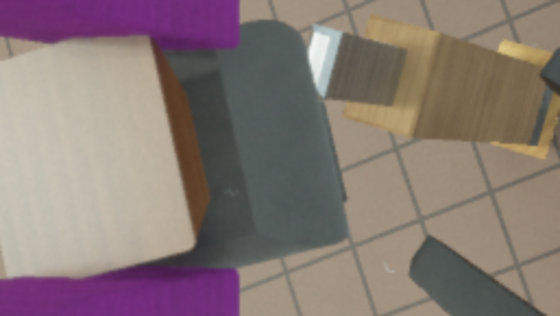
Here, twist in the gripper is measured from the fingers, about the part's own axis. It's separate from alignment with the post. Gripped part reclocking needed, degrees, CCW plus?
-14°
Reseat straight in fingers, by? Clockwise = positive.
+14°
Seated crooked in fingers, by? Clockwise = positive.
-14°
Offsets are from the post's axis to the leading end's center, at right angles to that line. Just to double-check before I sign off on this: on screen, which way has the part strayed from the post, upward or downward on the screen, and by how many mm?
Downward, 12.8 mm
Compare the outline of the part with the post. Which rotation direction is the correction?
Clockwise
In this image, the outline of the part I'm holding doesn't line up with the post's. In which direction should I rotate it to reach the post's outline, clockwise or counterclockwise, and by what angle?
Clockwise, 30°.
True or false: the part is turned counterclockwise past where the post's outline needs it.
True
